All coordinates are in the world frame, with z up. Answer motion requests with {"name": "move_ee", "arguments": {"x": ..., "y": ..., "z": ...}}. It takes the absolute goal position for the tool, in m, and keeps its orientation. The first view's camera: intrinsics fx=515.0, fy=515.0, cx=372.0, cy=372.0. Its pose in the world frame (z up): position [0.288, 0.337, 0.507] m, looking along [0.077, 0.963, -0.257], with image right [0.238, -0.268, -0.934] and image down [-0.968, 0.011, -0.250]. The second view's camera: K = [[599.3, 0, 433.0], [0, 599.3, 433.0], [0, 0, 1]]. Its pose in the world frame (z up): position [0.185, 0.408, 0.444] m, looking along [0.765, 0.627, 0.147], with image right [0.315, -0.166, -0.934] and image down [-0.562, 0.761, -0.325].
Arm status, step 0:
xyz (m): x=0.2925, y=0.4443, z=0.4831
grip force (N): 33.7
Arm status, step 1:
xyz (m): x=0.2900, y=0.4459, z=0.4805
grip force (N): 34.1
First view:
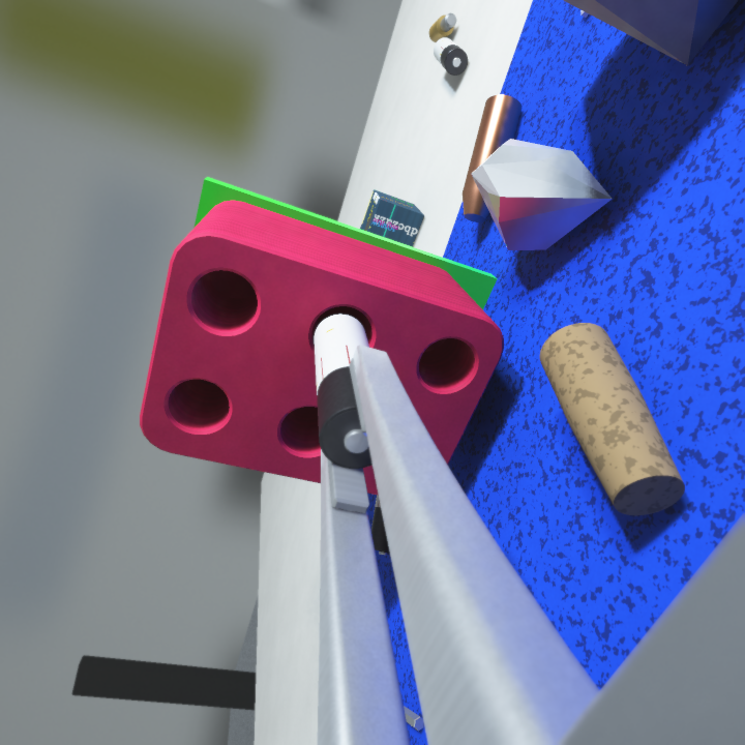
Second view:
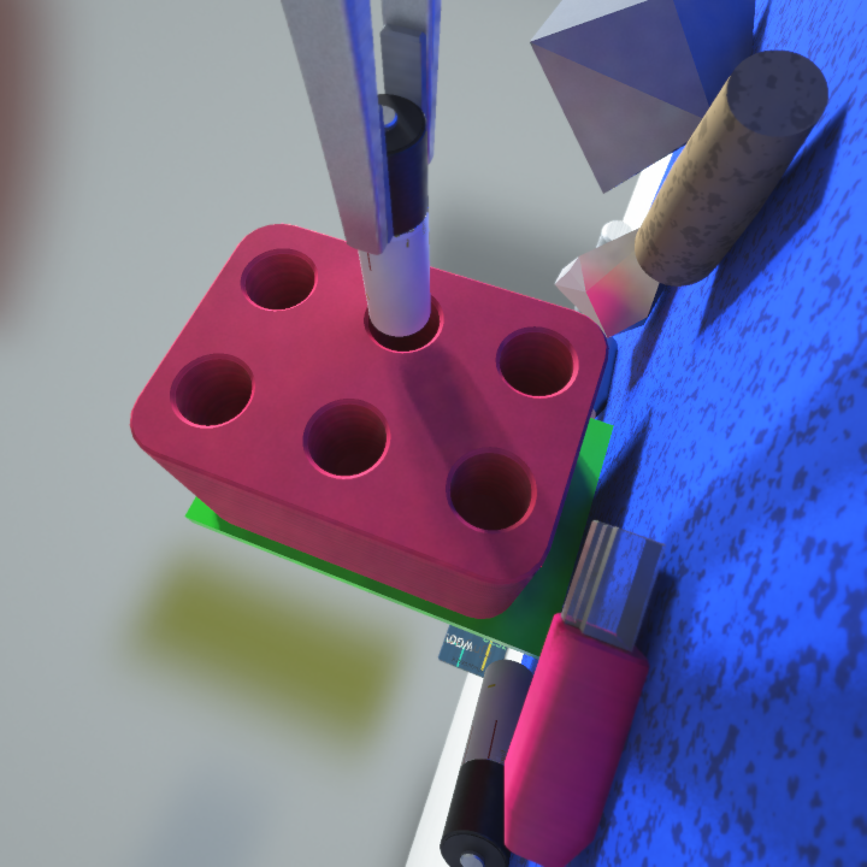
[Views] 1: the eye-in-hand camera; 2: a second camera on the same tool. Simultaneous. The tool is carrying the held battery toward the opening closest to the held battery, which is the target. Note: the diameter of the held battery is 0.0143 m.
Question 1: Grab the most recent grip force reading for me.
34.1 N
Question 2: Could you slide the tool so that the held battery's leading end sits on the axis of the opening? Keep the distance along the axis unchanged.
{"name": "move_ee", "arguments": {"x": 0.2899, "y": 0.4460, "z": 0.4796}}
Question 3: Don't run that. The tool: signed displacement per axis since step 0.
x=-0.0025, y=0.0016, z=-0.0026
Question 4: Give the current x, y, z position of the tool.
x=0.2900, y=0.4459, z=0.4805
